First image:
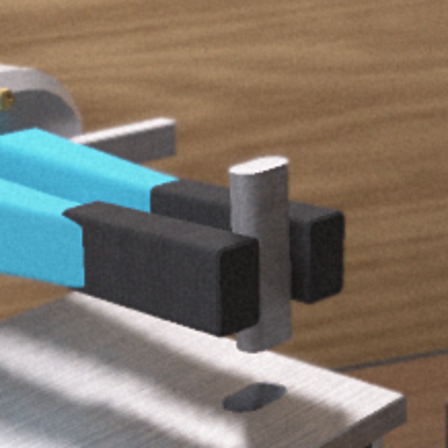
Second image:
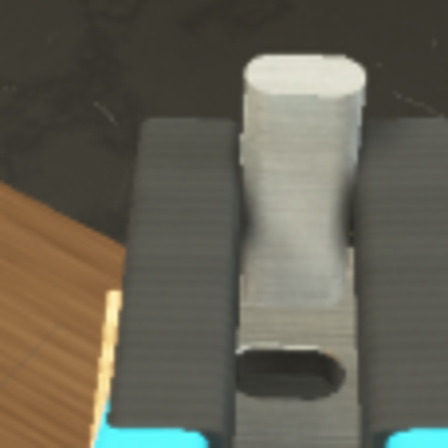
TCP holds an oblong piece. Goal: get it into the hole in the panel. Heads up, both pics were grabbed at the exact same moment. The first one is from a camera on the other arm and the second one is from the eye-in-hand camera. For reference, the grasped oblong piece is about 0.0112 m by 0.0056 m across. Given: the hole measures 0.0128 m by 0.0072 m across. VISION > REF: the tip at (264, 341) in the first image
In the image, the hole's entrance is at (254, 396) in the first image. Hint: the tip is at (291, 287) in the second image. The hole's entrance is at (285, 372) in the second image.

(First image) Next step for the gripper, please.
Move the oblong piece 2.2 mm left and 2.1 mm away from the camera. Then push it straight in.

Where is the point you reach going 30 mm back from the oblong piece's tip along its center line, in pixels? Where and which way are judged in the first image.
(259, 169)

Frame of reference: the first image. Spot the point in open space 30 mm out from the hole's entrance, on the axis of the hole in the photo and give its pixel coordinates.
(245, 233)

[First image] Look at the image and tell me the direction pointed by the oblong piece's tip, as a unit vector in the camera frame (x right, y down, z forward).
[0.08, 0.94, 0.33]

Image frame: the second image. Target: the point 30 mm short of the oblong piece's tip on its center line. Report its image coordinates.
(305, 80)

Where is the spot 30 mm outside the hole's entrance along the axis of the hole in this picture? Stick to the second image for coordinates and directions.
(303, 187)

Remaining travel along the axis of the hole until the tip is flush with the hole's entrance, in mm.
11.2 mm

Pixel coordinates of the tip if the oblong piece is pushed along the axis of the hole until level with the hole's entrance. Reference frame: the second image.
(285, 351)

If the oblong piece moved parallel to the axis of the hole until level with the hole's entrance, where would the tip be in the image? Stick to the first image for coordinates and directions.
(267, 401)

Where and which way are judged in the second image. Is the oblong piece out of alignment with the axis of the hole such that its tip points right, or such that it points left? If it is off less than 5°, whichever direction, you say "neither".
neither
